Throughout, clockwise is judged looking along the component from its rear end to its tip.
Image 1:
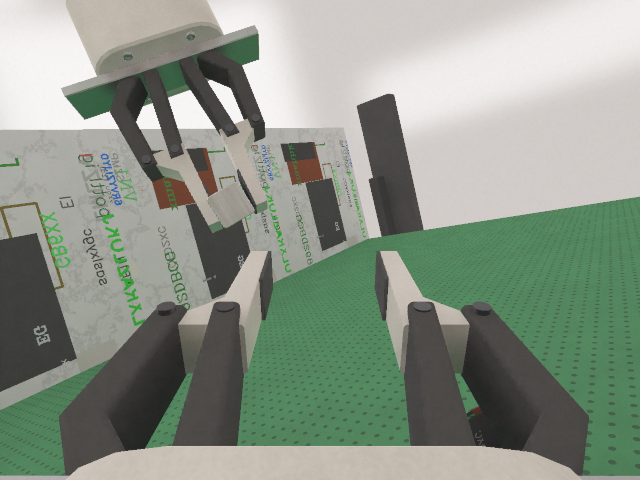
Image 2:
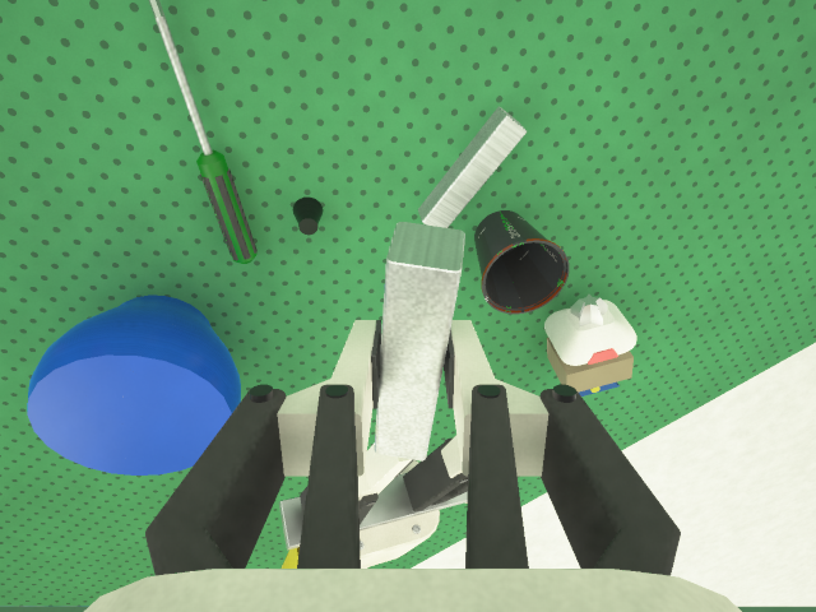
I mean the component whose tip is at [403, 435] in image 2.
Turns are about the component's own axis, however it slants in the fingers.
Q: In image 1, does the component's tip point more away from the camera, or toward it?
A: toward
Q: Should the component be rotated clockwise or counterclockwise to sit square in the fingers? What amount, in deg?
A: counterclockwise, 8°
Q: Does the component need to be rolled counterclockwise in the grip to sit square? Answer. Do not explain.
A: yes
